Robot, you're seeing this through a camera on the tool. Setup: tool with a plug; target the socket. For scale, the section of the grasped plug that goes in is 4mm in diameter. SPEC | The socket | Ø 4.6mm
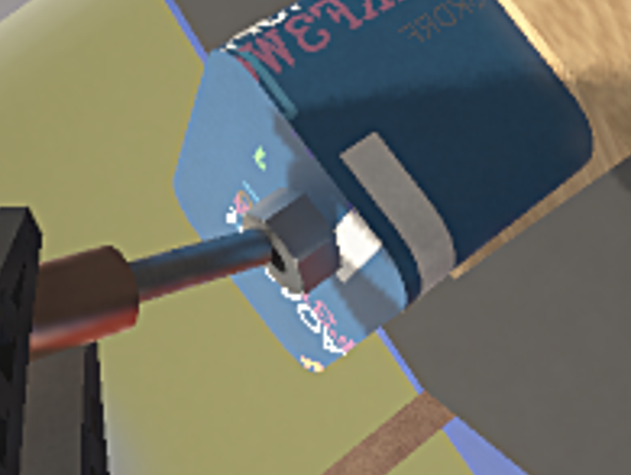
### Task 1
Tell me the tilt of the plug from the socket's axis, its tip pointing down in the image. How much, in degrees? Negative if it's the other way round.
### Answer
15
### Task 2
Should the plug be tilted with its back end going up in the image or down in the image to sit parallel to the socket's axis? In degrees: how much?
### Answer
down, 15 deg
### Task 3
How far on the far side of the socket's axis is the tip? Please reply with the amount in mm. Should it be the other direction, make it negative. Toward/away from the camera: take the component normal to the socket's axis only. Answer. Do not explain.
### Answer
-2
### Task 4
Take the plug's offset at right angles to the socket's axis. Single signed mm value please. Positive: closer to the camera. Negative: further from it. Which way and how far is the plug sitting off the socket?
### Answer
2
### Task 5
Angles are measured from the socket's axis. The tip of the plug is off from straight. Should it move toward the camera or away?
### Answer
toward
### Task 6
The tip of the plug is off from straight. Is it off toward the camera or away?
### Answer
away
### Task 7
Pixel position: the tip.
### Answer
[263, 245]
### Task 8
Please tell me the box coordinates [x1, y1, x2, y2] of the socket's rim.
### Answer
[259, 236, 286, 272]
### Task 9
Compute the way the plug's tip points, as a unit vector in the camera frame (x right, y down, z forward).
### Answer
[0.57, -0.23, 0.79]
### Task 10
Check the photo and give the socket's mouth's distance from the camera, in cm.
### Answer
10.7 cm
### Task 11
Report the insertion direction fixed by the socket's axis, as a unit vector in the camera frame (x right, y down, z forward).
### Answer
[0.67, -0.56, 0.48]
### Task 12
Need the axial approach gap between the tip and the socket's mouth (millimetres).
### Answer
1 mm
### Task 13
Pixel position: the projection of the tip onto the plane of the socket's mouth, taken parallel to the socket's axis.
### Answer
[269, 241]
